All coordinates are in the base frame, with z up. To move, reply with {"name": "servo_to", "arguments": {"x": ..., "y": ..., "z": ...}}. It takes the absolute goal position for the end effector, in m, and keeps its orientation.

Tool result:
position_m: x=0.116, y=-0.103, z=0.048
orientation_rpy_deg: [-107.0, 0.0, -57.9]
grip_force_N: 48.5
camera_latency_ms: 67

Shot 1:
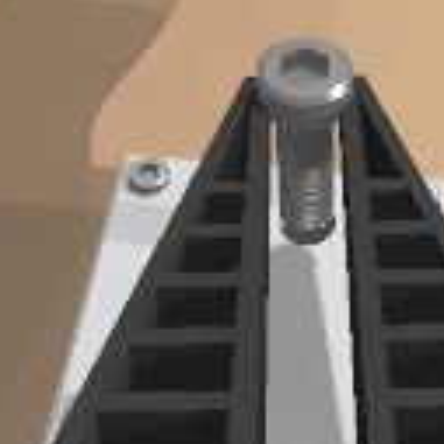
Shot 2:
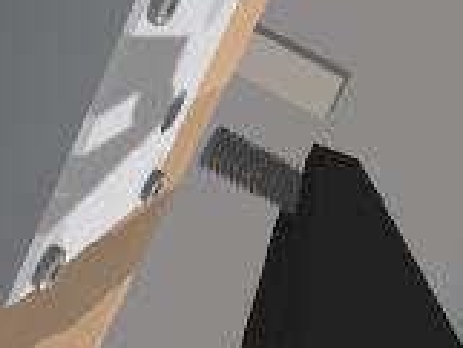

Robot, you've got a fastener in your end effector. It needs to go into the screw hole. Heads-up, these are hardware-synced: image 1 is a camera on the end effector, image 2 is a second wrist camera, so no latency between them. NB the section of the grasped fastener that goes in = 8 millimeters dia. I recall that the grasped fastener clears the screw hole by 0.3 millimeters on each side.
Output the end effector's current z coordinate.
0.048 m

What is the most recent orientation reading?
[-107.0, 0.0, -57.9]

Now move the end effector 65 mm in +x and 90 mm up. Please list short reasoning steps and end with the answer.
Now at x=0.116, y=-0.103, z=0.048
Move by x=0.065, y=0.000, z=0.090
x: 0.116 + 0.065 = 0.181
y: -0.103 + 0.000 = -0.103
z: 0.048 + 0.090 = 0.138
Answer: {"name": "servo_to", "arguments": {"x": 0.181, "y": -0.103, "z": 0.138}}
